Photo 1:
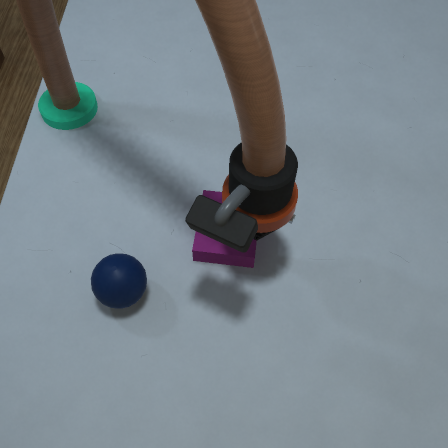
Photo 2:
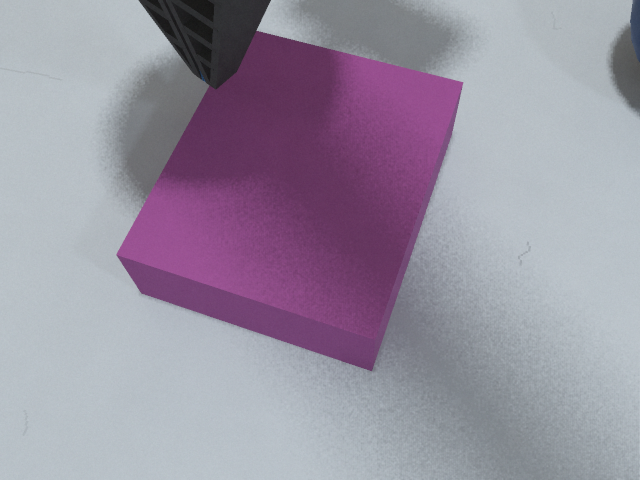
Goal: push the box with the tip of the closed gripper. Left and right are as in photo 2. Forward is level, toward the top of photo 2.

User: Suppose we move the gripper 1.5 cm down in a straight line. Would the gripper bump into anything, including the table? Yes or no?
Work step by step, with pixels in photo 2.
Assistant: Path of the gripper's tip: (214, 72) to (222, 102)
Height above the table: 3.6 cm to 2.1 cm
After 0.8 cm, a finger hits the box at (230, 80).
Answer: Yes
